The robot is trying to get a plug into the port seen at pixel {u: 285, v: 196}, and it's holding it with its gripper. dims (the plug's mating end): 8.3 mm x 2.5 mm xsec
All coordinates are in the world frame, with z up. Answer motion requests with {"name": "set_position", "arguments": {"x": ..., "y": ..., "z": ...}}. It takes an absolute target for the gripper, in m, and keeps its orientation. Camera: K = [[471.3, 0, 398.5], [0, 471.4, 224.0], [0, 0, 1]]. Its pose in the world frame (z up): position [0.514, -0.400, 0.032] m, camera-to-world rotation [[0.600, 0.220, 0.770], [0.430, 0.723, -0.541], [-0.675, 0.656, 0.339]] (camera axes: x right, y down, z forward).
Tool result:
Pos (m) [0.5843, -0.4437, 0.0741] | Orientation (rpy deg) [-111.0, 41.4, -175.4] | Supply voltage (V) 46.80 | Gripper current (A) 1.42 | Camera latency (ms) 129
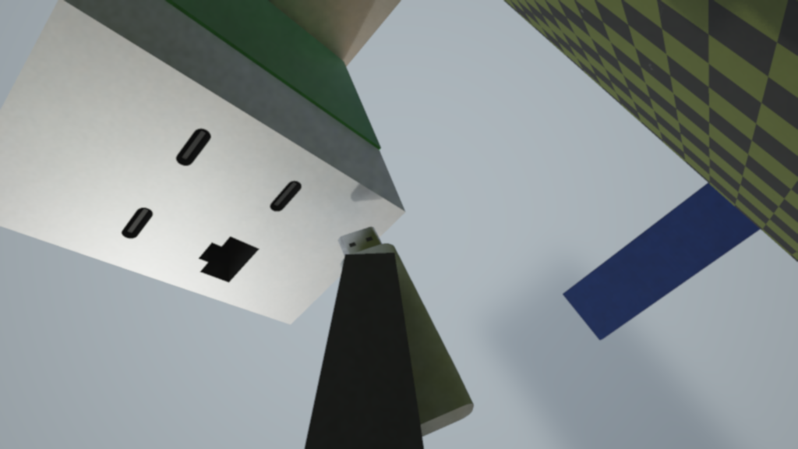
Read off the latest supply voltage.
46.80 V
